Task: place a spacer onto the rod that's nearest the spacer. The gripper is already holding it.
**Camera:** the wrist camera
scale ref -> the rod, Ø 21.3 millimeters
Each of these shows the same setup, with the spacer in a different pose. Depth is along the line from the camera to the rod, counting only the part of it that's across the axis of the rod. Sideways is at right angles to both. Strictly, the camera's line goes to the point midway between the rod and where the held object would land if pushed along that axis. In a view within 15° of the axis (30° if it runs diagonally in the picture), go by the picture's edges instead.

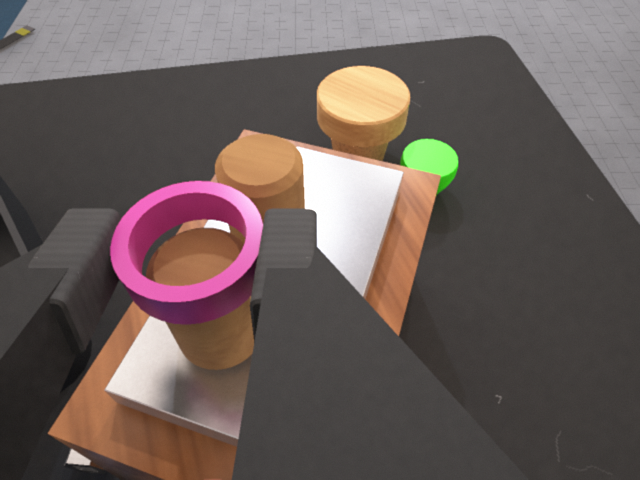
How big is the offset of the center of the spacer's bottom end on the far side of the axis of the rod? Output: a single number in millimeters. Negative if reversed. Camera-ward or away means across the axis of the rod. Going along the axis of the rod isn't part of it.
0
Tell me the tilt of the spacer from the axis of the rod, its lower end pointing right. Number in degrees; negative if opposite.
0.0
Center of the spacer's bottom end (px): [197, 261]

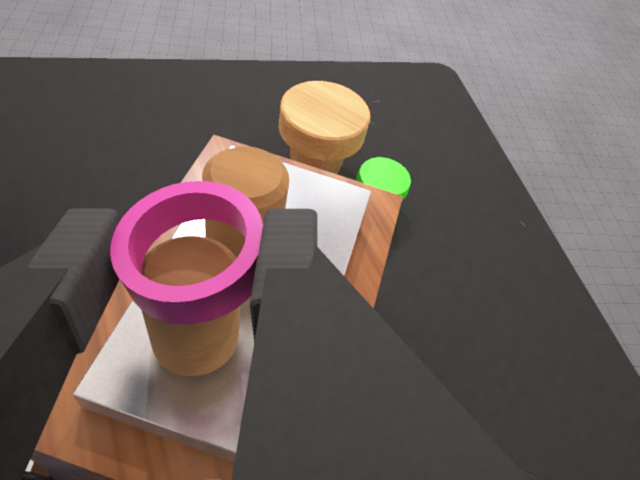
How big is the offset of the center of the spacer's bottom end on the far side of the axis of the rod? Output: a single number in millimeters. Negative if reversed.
0
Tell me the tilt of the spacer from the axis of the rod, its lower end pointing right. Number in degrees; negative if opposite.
8.8
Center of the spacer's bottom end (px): [197, 261]

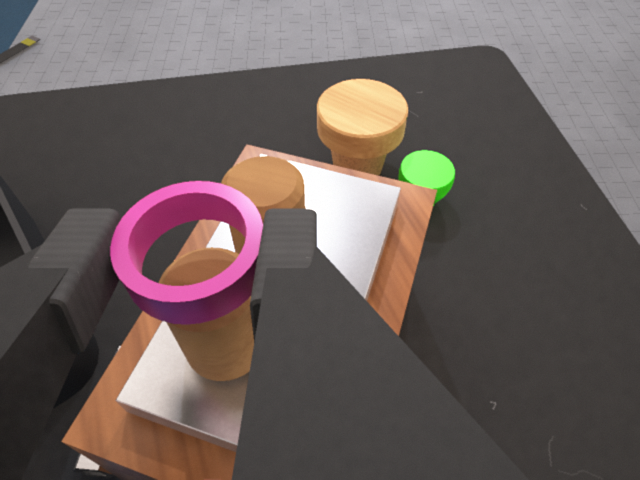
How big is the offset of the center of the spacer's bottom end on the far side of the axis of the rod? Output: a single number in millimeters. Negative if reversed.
0
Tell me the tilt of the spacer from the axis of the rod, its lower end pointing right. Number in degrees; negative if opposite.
0.0
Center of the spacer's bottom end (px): [197, 261]

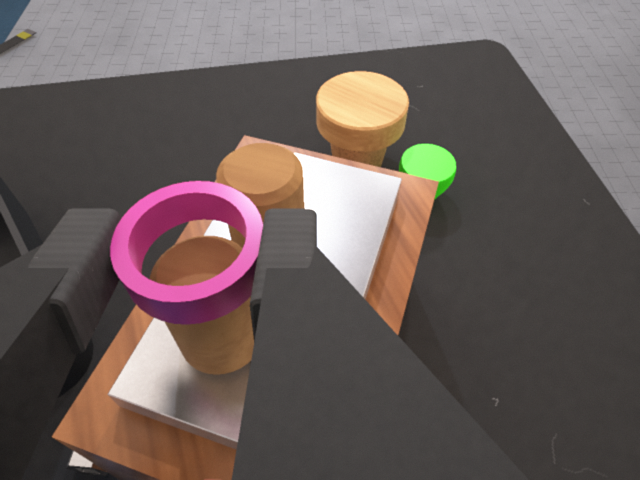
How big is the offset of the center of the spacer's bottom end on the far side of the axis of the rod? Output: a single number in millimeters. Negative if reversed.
0
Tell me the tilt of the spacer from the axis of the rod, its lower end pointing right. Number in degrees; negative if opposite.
-0.2
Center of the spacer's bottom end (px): [197, 261]

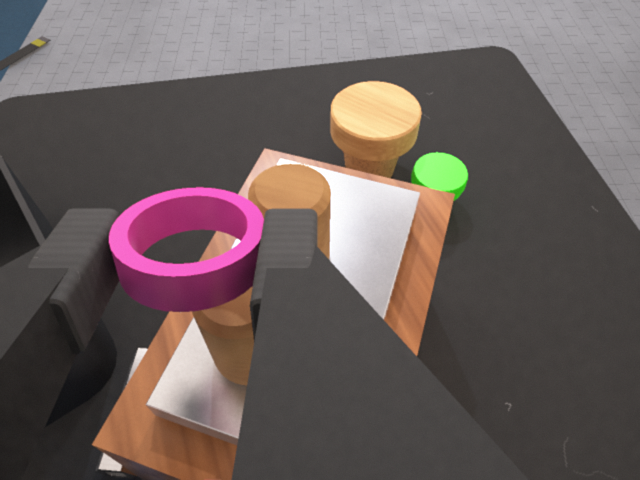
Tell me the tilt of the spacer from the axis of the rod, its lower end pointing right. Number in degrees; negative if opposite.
-8.3
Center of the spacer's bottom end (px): [194, 262]

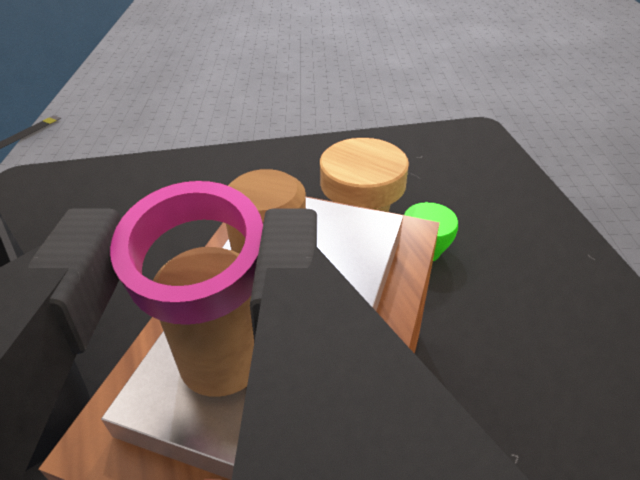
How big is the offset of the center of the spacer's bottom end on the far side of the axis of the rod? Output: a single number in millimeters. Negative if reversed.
0
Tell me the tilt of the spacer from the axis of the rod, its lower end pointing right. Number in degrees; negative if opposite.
3.0
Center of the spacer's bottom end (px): [197, 261]

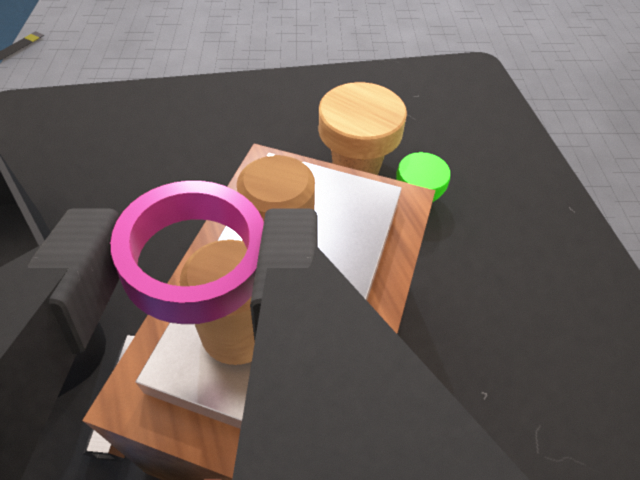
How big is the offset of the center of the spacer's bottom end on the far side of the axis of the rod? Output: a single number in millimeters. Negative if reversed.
-5
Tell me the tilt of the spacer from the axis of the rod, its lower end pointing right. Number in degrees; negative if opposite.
-5.5
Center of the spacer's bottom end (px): [194, 261]
